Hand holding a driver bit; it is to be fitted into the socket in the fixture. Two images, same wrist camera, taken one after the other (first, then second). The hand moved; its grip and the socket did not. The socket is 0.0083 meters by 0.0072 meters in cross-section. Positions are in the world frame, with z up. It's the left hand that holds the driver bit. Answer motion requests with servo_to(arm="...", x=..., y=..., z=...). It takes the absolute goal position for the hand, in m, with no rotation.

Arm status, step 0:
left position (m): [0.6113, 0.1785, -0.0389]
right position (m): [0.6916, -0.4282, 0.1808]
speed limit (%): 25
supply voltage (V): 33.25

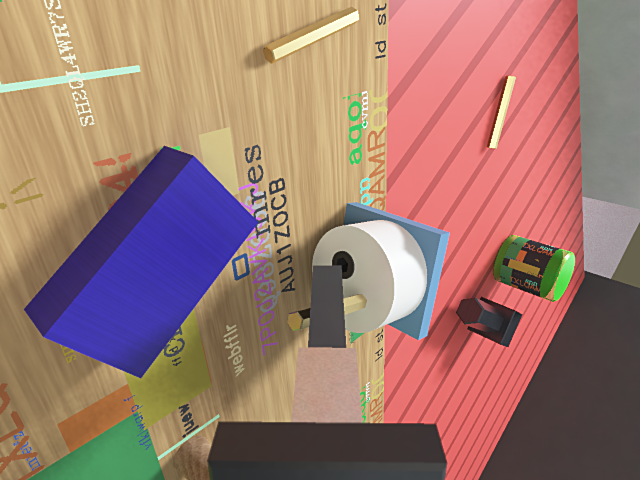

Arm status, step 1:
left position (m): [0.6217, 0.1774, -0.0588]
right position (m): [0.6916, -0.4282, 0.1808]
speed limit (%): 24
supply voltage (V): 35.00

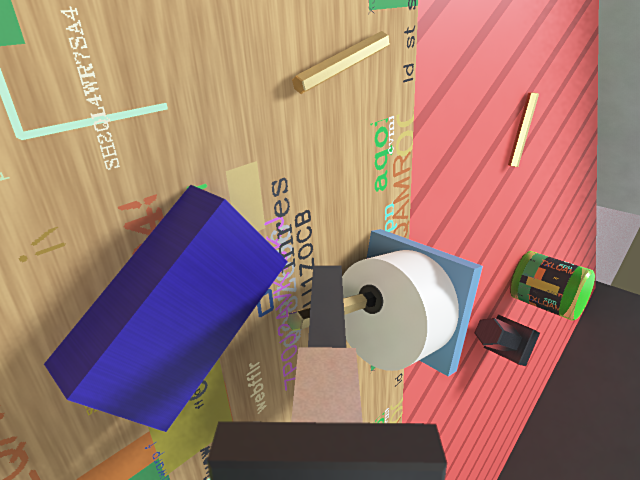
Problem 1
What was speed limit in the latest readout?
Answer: 24%
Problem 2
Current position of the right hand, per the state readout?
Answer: [0.6916, -0.4282, 0.1808]
